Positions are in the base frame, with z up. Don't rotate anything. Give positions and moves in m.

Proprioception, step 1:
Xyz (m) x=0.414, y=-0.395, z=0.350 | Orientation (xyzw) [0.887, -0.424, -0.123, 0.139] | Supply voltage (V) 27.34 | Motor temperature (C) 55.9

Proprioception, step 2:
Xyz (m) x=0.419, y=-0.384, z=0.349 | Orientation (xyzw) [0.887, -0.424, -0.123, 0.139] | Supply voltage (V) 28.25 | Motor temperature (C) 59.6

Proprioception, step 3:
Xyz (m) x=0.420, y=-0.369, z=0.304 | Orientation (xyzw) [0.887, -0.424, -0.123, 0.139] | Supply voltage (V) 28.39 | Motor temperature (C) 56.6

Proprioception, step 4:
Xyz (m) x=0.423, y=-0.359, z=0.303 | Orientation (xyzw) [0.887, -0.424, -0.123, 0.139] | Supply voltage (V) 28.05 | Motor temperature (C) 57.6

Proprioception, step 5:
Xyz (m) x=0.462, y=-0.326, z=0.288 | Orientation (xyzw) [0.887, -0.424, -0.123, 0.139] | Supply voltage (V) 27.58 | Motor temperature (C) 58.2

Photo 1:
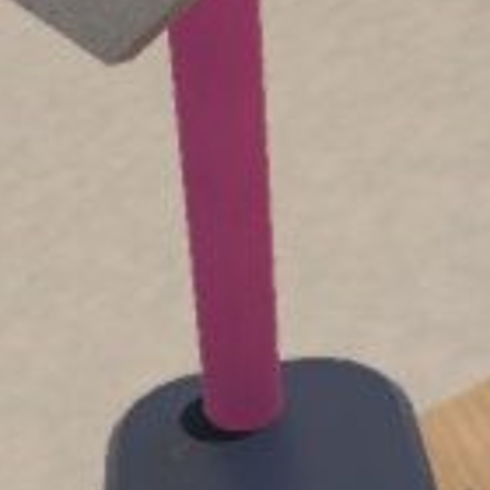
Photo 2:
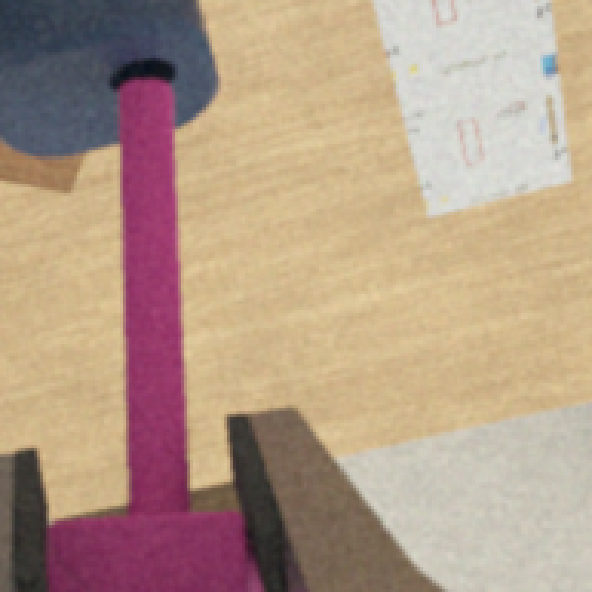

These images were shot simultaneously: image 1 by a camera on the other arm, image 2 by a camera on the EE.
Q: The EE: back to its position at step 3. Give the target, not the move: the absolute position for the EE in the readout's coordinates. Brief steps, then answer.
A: Now at x=0.462, y=-0.326, z=0.288
Move by x=-0.042, y=-0.043, z=0.016
x: 0.462 - 0.042 = 0.420
y: -0.326 - 0.043 = -0.369
z: 0.288 + 0.016 = 0.304
Answer: x=0.420, y=-0.369, z=0.304

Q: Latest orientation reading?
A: [0.887, -0.424, -0.123, 0.139]
